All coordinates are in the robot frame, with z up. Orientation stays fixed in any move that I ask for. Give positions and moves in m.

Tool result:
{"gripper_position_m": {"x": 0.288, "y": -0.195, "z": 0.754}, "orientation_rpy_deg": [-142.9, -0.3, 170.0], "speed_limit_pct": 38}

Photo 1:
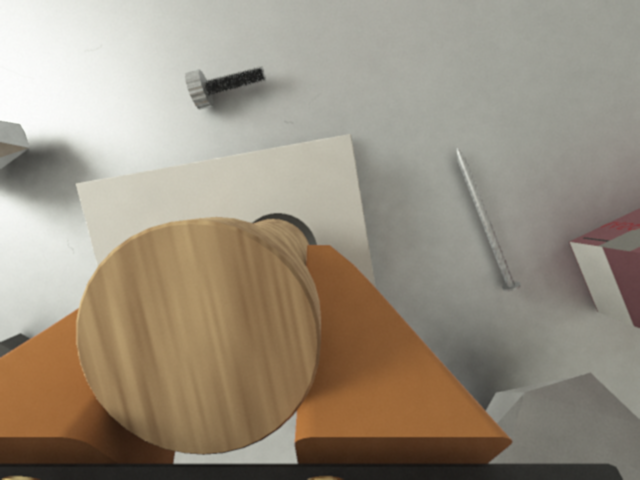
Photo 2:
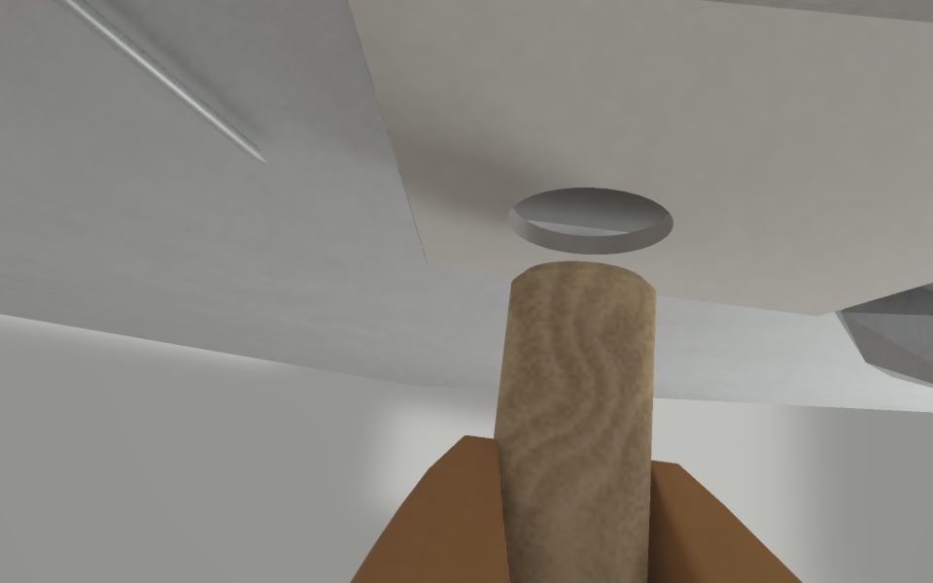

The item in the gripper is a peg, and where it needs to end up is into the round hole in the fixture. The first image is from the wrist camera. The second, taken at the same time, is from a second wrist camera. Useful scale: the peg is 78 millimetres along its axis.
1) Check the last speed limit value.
38%
